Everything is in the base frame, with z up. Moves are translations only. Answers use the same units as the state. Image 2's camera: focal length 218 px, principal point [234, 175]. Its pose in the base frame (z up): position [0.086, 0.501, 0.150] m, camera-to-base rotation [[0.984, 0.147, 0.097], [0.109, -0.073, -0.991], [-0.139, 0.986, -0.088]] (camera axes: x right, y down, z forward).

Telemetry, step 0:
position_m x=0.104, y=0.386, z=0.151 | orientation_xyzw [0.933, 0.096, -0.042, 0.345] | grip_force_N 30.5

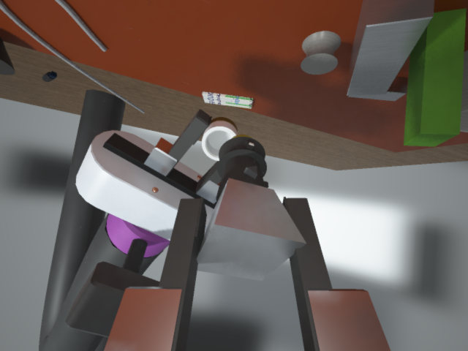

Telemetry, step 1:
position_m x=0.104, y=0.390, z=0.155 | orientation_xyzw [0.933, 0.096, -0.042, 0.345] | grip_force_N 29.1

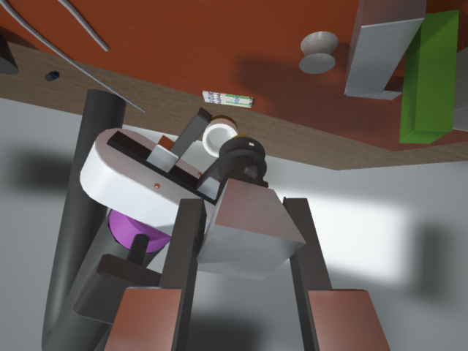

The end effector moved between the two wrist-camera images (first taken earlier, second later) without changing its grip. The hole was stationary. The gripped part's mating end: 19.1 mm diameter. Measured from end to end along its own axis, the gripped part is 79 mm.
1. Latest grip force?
29.1 N
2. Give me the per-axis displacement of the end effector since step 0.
x=0.000, y=0.004, z=0.004
